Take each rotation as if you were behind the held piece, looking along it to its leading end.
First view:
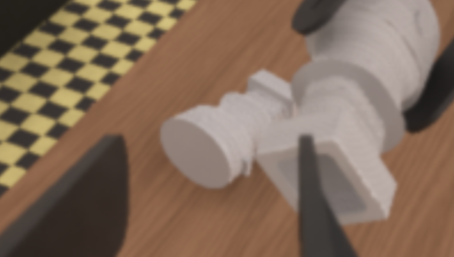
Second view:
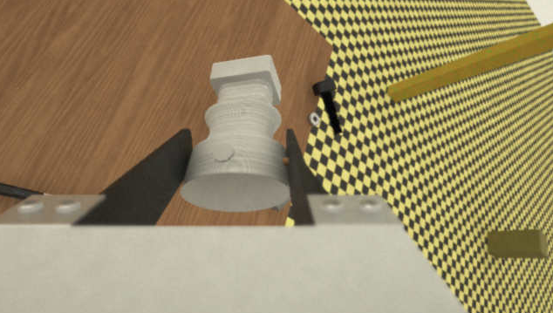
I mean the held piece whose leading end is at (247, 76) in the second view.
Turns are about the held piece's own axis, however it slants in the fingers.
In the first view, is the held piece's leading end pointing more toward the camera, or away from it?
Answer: Toward

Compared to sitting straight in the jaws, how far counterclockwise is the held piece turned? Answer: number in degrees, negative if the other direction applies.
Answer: 14

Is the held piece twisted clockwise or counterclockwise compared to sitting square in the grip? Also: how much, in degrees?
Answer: Counterclockwise, 14 degrees
